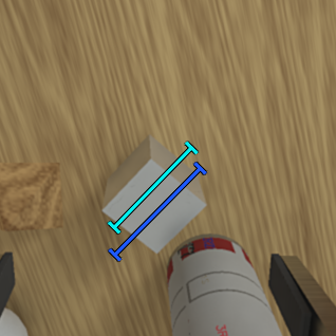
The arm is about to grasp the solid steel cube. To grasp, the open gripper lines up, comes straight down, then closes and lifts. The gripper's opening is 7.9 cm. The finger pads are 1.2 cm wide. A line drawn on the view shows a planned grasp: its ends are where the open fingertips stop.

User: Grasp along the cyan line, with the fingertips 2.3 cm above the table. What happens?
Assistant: It's held firmly, and lifts cleanly.
